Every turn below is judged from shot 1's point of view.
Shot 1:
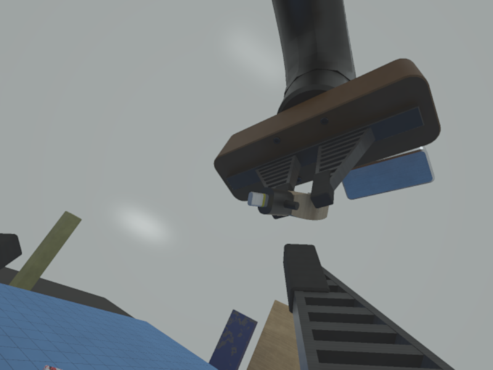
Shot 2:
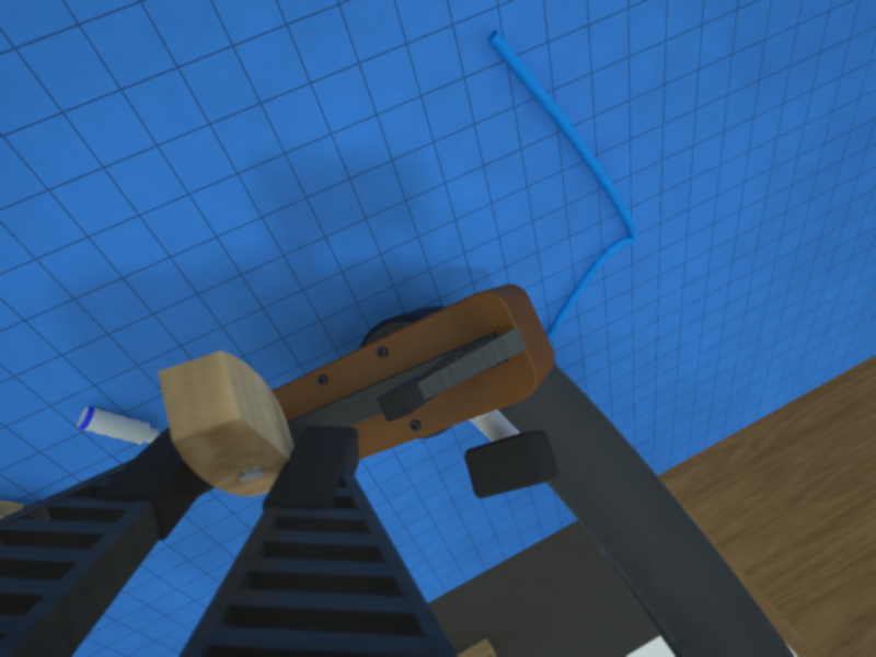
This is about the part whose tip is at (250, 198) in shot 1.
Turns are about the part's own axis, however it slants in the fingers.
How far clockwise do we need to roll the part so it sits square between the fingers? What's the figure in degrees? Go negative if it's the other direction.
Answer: -25
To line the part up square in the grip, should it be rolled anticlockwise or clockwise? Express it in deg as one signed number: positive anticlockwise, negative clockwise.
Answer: +25
